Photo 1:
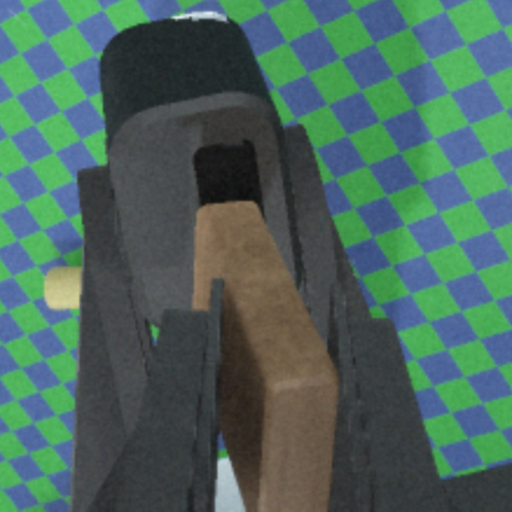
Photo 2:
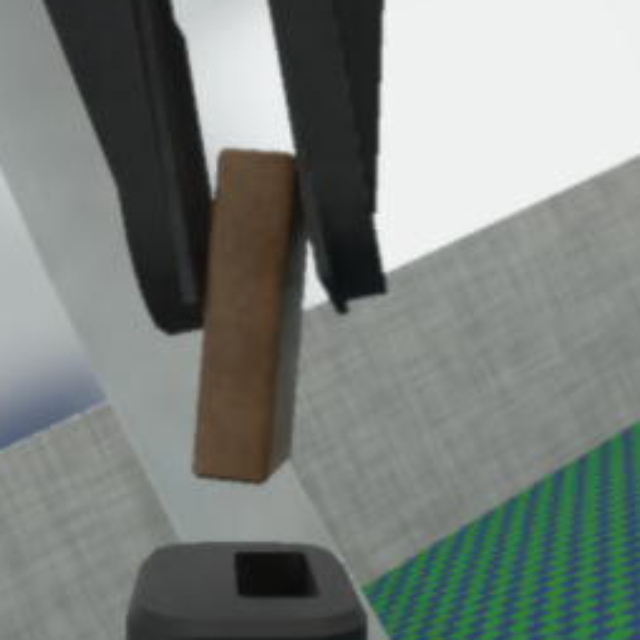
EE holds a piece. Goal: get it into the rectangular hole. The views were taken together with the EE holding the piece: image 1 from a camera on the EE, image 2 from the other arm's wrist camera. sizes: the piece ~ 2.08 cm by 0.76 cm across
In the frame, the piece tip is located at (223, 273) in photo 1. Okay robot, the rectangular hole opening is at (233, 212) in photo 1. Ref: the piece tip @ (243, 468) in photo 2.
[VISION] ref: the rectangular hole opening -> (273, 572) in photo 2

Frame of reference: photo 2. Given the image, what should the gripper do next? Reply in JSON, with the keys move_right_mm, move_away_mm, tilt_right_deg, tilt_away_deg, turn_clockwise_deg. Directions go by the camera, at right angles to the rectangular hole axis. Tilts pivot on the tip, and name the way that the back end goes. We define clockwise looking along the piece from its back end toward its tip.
{"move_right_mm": 3.1, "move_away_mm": 0.9, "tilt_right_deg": -5, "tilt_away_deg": 0, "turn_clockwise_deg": -10}

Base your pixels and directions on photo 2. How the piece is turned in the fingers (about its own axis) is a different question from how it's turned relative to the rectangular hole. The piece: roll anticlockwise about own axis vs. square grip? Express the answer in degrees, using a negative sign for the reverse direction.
-1
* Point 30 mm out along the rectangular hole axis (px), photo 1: (278, 370)
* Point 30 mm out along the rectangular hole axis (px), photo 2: (274, 286)
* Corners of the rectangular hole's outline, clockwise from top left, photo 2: (233, 551), (304, 551), (322, 598), (237, 598)
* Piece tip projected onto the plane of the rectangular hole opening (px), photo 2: (243, 574)
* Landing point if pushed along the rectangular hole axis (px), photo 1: (210, 221)
